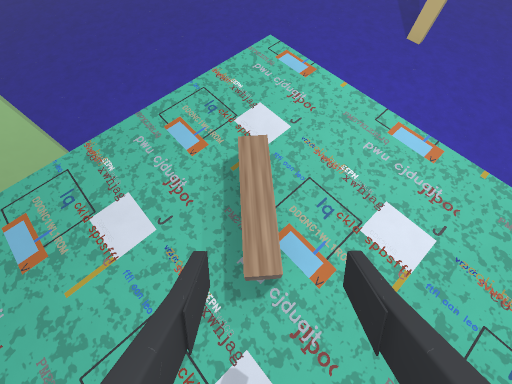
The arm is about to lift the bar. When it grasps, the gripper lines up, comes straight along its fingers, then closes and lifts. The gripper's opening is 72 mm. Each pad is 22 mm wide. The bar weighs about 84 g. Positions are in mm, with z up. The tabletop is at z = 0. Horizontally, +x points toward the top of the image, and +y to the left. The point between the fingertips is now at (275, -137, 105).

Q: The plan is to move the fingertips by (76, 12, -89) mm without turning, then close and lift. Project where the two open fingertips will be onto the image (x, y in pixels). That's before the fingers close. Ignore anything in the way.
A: (220, 203) and (291, 203)

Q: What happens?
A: It's held firmly, and lifts cleanly.
